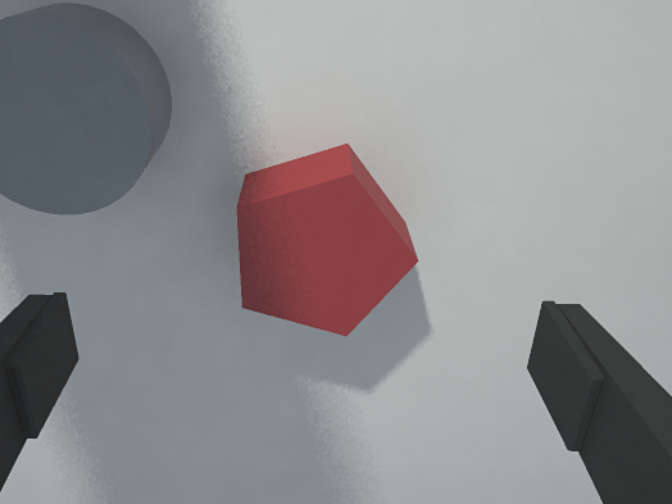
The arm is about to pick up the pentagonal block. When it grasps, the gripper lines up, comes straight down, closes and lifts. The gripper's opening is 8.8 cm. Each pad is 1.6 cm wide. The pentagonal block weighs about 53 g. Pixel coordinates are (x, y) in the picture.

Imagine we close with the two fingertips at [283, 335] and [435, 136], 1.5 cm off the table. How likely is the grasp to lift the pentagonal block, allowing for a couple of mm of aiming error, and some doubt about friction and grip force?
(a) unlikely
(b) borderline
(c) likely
c
